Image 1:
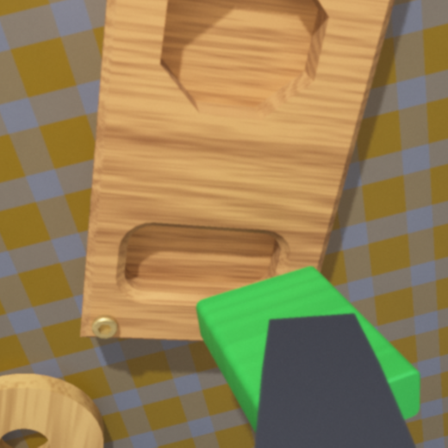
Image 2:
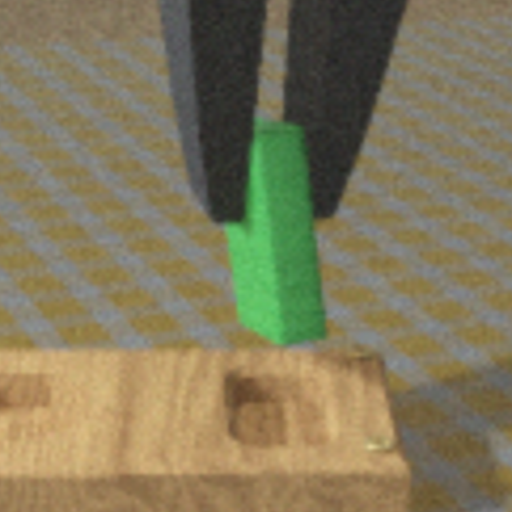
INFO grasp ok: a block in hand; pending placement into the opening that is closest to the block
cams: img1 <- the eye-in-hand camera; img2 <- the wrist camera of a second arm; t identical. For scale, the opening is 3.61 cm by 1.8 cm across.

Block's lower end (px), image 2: x=282, y=330
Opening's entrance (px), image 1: x=204, y=267

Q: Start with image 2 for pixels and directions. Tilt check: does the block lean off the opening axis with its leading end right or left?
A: Right

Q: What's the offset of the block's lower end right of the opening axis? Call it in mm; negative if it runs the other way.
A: 0.6

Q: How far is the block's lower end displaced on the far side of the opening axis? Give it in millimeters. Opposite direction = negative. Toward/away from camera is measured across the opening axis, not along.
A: 11.0

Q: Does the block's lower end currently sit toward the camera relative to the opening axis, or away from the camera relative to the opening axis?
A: Away
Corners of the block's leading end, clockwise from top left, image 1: x=196, y=301, x=313, y=265, x=316, y=301, x=202, y=337
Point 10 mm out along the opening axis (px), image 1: x=209, y=292

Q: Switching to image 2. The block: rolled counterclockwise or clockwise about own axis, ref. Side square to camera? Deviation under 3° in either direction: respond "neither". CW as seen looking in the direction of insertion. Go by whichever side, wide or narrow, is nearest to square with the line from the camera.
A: Counterclockwise
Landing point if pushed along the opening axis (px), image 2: x=283, y=381
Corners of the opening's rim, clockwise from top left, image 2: x=233, y=367, x=320, y=367, x=332, y=442, x=237, y=443
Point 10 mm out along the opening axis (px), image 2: x=280, y=356
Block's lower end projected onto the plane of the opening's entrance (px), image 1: x=249, y=273

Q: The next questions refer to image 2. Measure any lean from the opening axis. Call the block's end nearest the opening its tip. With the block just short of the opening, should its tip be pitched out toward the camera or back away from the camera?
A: Back away from the camera

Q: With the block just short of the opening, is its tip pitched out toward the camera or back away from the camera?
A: Out toward the camera
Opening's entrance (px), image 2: x=280, y=403

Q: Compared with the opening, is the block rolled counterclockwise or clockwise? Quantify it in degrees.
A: 16.1° counterclockwise
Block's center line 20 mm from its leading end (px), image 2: x=269, y=230
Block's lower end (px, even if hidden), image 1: x=258, y=301
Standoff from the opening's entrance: 11.0 mm
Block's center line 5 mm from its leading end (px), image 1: x=267, y=313
